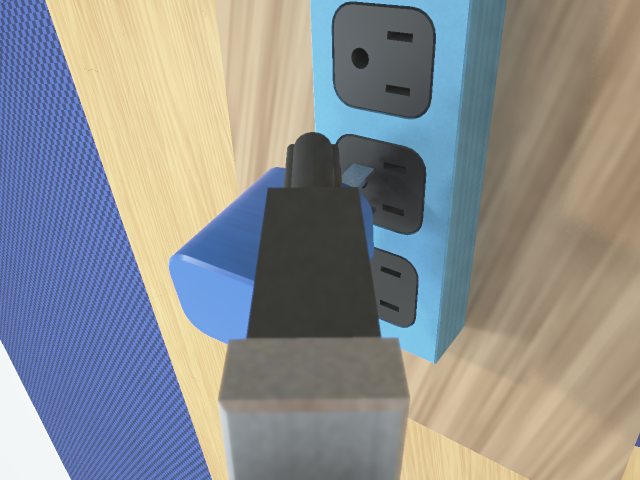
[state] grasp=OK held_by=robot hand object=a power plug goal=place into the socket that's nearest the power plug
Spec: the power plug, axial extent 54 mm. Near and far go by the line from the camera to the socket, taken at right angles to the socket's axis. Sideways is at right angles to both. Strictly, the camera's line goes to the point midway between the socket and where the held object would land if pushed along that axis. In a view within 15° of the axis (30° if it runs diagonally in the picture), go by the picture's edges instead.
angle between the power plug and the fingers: 33°
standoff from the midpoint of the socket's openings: 3.8 mm
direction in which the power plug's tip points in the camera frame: [0.50, -0.58, 0.64]
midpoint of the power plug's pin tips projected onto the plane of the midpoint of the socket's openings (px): (356, 178)
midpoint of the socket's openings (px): (377, 185)

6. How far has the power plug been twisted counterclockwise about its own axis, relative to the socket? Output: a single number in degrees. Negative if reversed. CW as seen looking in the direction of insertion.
-2

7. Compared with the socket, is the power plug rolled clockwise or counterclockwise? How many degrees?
clockwise, 2°
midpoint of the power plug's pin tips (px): (348, 183)

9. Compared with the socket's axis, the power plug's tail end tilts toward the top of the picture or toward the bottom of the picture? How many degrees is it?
down, 9°

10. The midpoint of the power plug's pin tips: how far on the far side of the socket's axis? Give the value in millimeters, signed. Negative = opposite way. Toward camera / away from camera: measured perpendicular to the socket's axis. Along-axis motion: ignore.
5.0

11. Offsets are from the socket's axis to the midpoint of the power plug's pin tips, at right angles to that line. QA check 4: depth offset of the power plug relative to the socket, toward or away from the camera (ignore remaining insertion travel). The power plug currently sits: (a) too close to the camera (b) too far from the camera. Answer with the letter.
b
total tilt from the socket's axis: 10°
